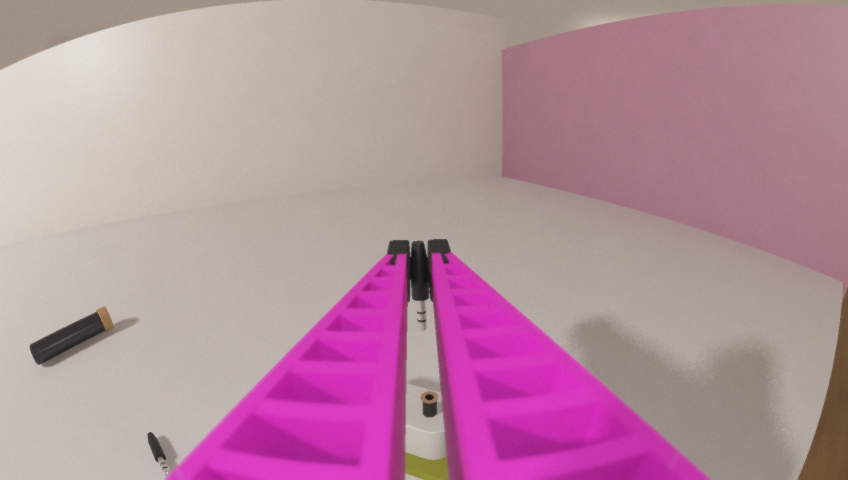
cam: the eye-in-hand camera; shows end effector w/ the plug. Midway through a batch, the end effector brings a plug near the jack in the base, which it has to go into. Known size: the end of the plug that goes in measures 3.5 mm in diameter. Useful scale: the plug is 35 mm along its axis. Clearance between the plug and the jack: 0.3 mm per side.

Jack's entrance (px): (429, 397)
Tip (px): (422, 329)
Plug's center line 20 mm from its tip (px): (419, 282)
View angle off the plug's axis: 60°
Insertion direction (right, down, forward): [0.02, 0.95, 0.31]
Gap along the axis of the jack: 34.9 mm
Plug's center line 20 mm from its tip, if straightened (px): (421, 283)
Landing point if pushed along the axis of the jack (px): (424, 394)
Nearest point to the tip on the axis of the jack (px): (428, 331)
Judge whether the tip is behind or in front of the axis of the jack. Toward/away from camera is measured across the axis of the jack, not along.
Behind
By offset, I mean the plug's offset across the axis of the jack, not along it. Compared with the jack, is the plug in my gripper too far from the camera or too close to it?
It's too far from the camera.
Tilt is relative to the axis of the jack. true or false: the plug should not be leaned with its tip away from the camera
false
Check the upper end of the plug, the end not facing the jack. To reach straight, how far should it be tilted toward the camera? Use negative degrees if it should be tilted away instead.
2°
